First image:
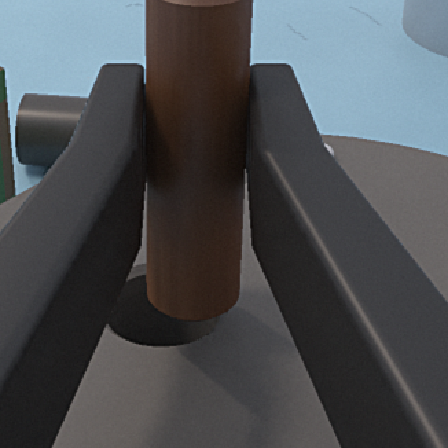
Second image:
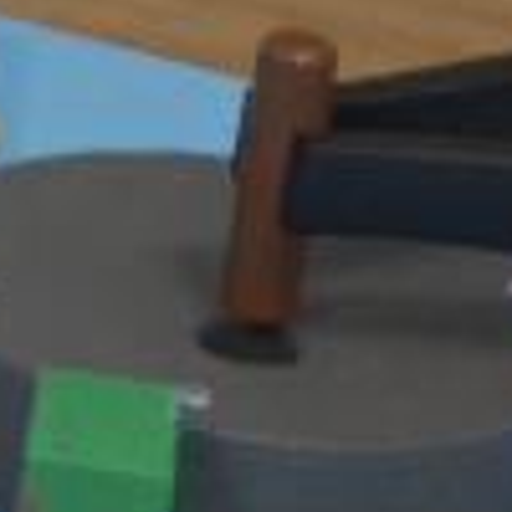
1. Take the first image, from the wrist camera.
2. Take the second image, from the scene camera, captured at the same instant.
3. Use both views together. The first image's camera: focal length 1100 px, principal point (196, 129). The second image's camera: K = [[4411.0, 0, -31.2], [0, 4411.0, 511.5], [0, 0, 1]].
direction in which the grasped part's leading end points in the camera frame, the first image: [-0.02, 0.87, 0.49]
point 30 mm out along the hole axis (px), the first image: (160, 85)
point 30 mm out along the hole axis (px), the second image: (284, 144)
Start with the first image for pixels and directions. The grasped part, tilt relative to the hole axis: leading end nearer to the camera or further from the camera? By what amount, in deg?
nearer, 0.8°
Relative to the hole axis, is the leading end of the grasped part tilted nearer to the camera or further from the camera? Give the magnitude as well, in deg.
nearer, 0.8°
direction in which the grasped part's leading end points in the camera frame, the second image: [-0.12, 0.89, 0.45]
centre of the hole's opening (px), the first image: (162, 302)
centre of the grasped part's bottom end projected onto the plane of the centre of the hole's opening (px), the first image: (193, 314)
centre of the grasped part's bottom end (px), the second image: (256, 313)
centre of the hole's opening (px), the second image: (249, 341)
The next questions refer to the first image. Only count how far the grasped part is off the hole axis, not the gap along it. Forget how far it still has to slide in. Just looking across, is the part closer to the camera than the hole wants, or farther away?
closer
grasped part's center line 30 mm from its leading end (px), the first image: (197, 73)
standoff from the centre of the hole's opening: 2 mm
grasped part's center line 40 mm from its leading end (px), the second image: (299, 48)
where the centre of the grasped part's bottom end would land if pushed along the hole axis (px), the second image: (253, 329)
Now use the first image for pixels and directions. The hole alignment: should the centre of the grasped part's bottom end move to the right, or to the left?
left
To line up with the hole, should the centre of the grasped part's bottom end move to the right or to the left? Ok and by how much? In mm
left, 4 mm
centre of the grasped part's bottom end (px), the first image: (193, 298)
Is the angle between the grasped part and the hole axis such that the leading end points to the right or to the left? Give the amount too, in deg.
left, 0.5°
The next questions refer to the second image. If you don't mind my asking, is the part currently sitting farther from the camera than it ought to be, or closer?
farther
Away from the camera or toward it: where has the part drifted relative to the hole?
Away from it
